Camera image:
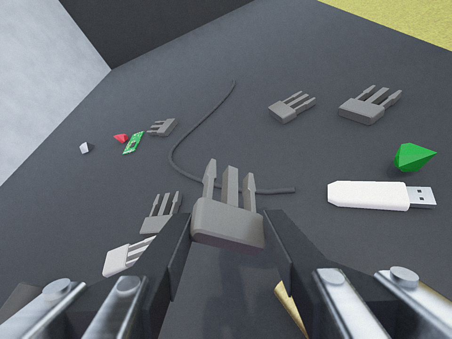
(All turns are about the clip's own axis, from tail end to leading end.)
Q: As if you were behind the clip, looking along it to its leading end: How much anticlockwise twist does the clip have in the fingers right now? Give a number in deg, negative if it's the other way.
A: -27
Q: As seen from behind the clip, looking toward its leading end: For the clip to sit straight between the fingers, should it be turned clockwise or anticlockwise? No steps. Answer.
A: Anticlockwise
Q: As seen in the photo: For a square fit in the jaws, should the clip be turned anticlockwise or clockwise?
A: Anticlockwise
